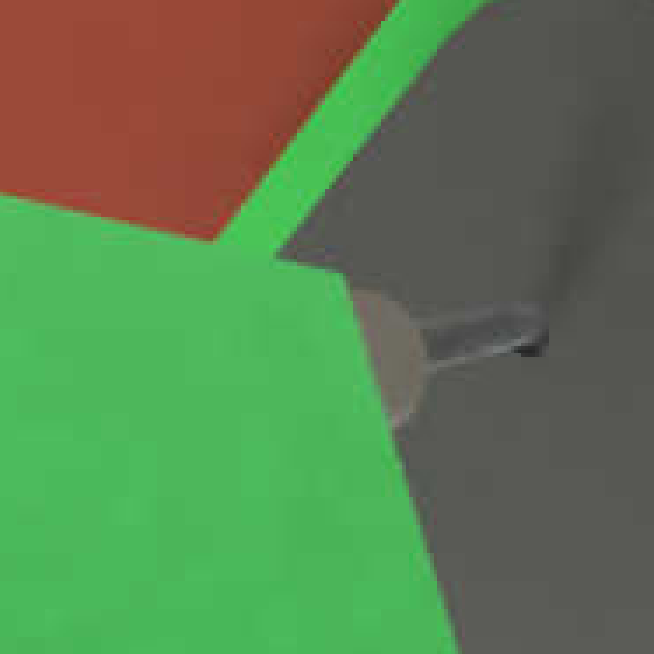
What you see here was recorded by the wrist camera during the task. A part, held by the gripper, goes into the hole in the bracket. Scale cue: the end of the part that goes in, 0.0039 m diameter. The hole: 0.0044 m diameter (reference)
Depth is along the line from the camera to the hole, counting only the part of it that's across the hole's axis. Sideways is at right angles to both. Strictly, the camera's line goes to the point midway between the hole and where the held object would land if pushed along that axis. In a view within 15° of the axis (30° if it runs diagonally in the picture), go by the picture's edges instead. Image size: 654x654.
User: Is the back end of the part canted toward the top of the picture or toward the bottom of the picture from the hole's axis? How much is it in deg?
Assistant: up, 4°
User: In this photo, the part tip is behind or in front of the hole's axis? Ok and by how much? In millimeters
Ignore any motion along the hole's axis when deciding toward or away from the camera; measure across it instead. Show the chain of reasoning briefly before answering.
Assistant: Tip at (545, 316), hole at (527, 335)
Gap along the axis ≈ 0.2 mm
Pushed straight in, it lands at (546, 316)
Its miss has a component of 25.2 px toward the viewer
Scale that way ≈ 9.46 px/mm
Offset = 25.2 / 9.46 = 2.7 mm
=> in front, 2.7 mm
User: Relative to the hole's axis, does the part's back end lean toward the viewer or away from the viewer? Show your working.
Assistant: If it were straight, the part would be seen about 24° from end-on
It's seen about 21° from end-on
Its back end leans 24 - 21 = 3° toward the viewer, so its tip points away from the viewer
=> toward
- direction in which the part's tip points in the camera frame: [0.54, 0.09, 0.84]
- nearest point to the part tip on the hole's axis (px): (526, 335)
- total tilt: 6°
